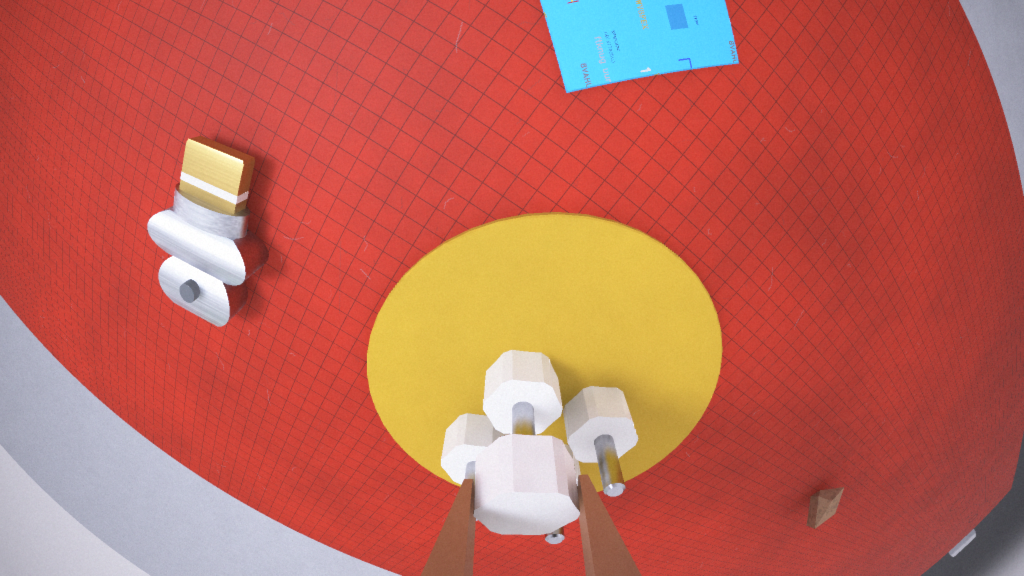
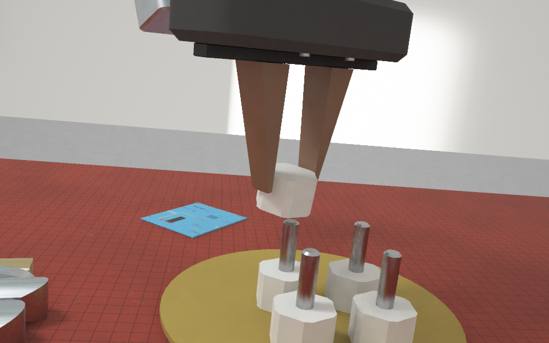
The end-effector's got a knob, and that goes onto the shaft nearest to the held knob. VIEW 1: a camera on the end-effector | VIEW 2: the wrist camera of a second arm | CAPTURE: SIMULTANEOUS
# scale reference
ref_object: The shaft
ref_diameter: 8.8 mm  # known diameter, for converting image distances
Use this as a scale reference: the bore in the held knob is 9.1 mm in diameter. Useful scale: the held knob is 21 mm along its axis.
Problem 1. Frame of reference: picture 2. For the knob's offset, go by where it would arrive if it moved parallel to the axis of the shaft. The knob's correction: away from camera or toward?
Toward the camera.

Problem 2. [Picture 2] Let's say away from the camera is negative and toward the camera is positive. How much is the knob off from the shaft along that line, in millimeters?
-5.5 mm

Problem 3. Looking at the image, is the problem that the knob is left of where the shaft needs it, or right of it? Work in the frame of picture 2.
It's left of it.

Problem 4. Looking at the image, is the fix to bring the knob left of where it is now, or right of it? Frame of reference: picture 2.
The fix is to bring it right.

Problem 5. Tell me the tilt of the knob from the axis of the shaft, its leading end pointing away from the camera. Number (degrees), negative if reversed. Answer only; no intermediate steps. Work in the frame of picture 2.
4

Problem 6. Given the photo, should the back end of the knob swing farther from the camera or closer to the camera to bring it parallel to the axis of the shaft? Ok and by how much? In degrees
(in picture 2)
farther, 4 degrees
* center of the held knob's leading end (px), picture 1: (524, 460)
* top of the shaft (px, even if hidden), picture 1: (524, 462)
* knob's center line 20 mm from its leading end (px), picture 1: (527, 514)
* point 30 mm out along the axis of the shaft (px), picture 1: (527, 534)
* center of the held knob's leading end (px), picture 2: (282, 206)
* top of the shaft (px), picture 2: (291, 220)
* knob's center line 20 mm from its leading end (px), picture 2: (289, 173)
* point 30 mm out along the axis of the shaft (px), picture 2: (297, 167)
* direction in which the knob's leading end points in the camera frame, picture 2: [-0.18, 0.94, 0.30]
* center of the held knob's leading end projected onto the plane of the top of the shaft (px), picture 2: (281, 216)
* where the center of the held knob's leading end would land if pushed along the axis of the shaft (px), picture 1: (524, 448)
